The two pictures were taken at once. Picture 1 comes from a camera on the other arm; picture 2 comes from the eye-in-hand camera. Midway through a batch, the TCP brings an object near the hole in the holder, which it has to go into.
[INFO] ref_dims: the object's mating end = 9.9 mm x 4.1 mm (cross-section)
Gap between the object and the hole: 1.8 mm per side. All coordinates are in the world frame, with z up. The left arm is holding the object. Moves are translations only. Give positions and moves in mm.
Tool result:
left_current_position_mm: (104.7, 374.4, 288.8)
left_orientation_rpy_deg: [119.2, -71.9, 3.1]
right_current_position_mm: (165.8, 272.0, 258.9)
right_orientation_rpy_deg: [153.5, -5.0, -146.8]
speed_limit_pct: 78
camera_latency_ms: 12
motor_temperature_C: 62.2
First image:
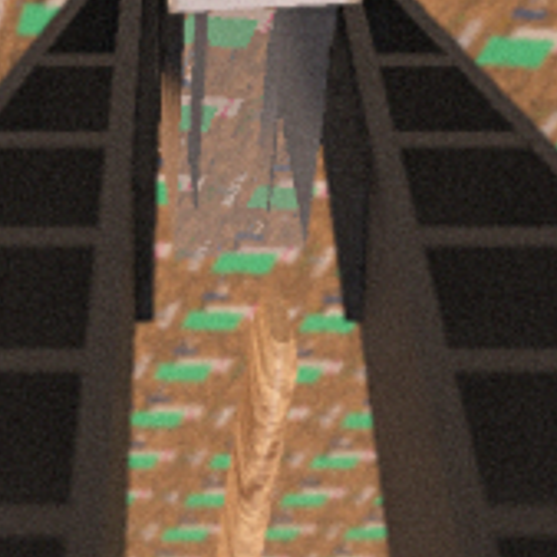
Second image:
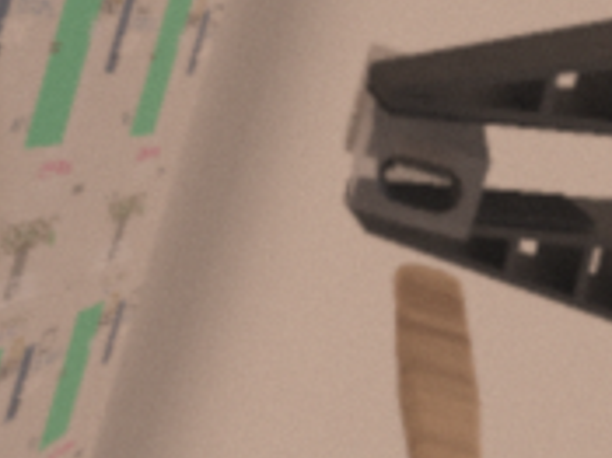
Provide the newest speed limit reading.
78%
